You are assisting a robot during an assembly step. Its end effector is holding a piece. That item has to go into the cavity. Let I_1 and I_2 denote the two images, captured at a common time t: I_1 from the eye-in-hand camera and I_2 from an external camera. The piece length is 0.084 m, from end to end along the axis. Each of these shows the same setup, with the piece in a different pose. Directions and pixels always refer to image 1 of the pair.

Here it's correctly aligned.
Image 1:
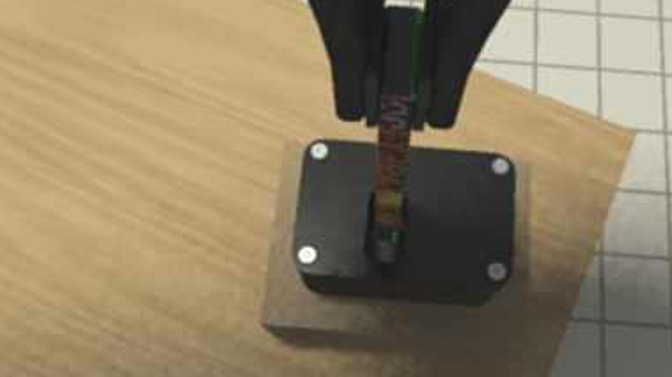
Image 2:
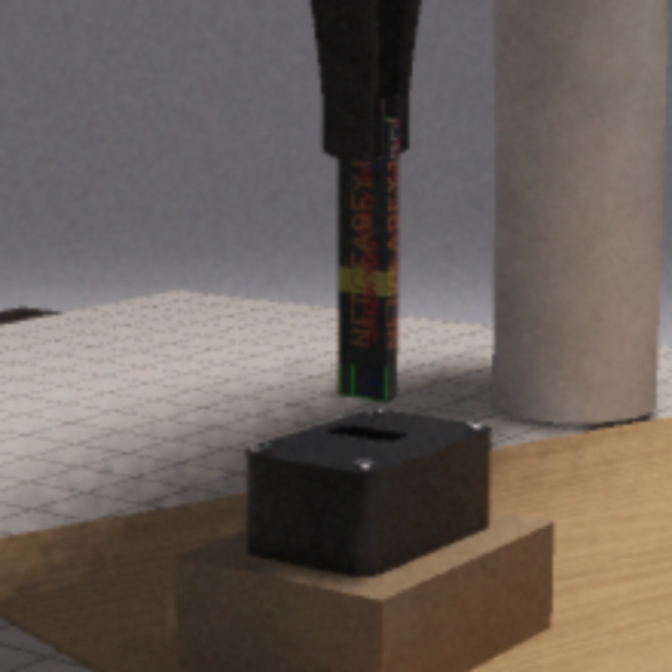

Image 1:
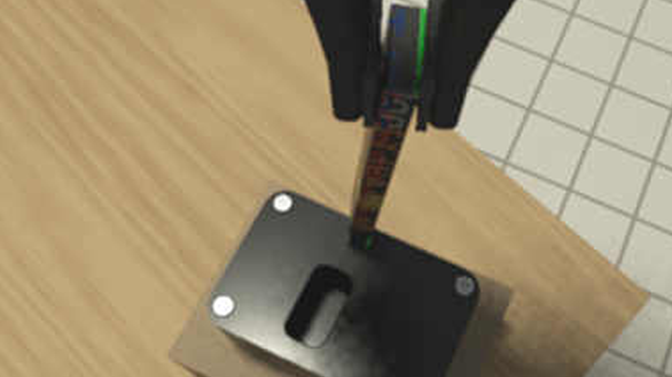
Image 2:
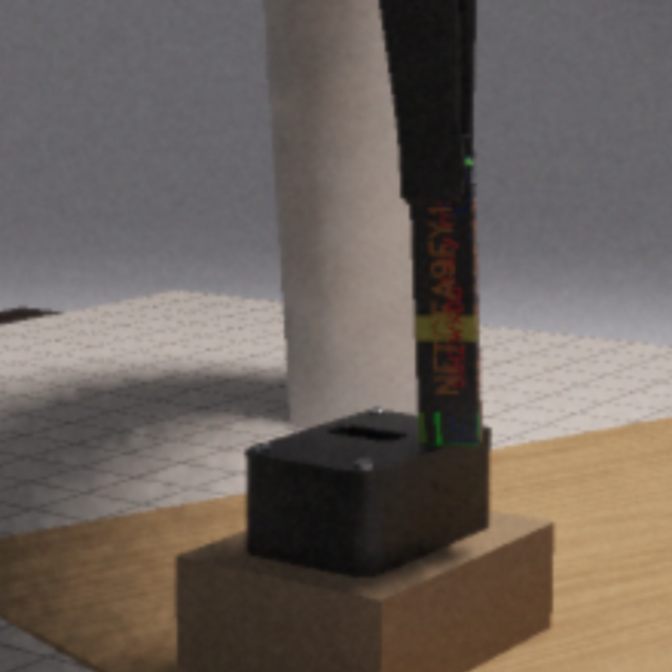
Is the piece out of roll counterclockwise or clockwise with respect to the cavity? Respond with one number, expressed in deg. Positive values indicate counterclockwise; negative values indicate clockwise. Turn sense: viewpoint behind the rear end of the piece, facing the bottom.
21
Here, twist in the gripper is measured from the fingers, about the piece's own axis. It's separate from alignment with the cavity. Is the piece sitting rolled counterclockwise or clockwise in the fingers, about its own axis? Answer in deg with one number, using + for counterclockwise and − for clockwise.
0
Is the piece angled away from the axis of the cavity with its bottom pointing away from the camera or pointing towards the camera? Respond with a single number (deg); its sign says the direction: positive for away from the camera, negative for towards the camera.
2
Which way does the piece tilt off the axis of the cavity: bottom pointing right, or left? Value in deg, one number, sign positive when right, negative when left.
-4
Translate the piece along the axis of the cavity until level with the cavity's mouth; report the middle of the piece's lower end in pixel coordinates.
(360, 220)
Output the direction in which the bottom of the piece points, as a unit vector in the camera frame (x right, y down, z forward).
[-0.13, 0.27, 0.95]
